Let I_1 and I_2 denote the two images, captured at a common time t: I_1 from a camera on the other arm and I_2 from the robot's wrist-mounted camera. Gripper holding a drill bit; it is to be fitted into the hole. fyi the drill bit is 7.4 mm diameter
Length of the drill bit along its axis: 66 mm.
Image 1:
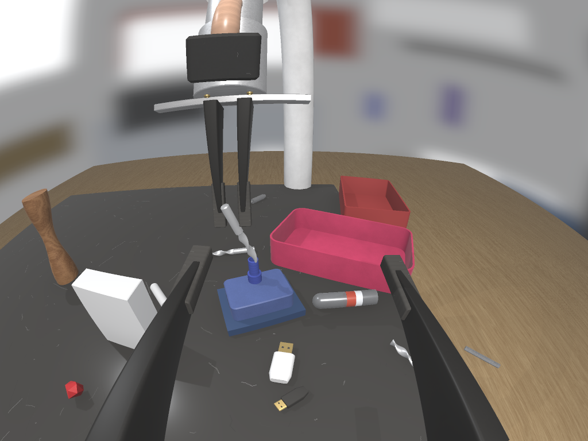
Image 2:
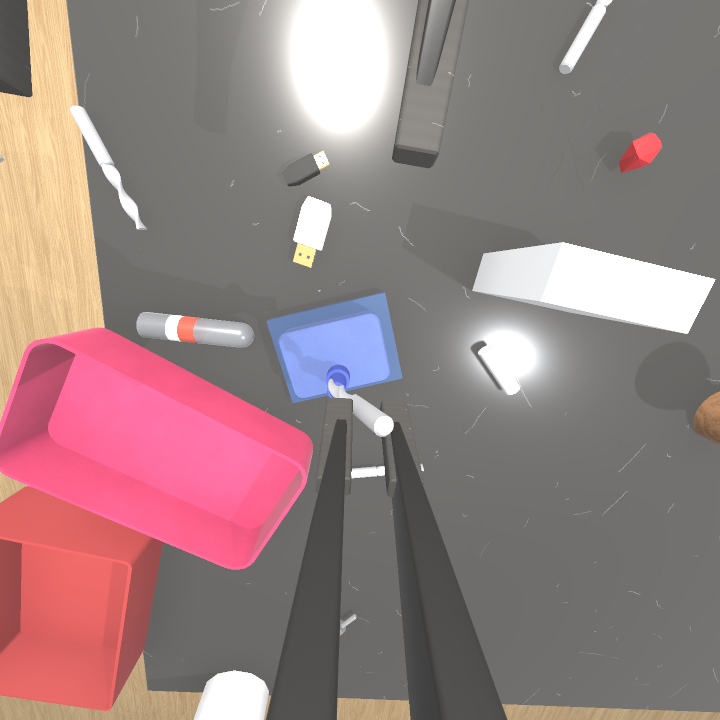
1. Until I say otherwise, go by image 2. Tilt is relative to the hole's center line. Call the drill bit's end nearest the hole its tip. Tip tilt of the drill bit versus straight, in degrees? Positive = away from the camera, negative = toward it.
+11°

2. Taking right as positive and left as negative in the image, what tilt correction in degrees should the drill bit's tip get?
18°

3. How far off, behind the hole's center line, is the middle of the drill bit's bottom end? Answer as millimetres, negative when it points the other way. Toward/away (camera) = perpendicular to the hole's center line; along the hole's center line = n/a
-4
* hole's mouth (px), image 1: (253, 259)
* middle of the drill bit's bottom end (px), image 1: (255, 259)
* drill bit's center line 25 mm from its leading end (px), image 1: (245, 241)
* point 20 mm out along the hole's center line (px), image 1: (251, 241)
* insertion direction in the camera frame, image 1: [-0.02, 0.88, 0.47]
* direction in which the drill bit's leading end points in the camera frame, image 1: [0.29, 0.74, 0.60]
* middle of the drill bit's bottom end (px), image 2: (331, 385)
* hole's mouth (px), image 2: (336, 391)
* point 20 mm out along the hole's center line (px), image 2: (334, 407)
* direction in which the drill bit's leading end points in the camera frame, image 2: [-0.36, -0.13, 0.92]
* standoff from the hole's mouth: 2 mm
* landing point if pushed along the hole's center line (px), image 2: (331, 383)
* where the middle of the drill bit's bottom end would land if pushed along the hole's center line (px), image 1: (256, 261)
